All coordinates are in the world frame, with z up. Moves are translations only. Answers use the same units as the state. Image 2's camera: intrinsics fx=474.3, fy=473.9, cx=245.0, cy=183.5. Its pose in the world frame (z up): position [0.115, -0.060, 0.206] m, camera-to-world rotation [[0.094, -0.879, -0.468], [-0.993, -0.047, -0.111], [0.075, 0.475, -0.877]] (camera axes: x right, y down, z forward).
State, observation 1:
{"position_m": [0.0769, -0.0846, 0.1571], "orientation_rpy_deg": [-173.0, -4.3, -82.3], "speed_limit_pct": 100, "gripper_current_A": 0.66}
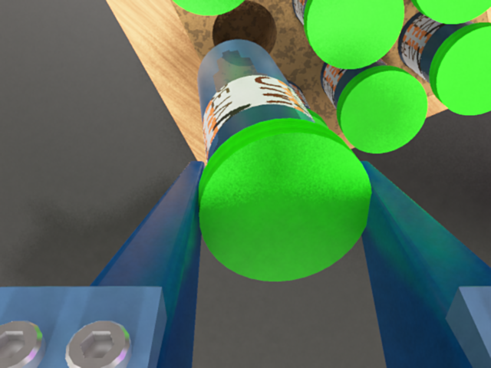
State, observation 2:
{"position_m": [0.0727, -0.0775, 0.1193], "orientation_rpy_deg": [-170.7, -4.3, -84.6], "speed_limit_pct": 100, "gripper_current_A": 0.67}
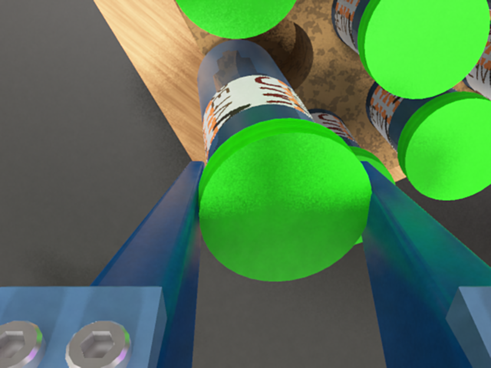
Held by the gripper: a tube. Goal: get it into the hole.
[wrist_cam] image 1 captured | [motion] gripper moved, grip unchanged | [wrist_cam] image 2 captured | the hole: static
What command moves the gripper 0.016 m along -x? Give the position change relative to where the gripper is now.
[-0.0160, 0.0000, 0.0000]
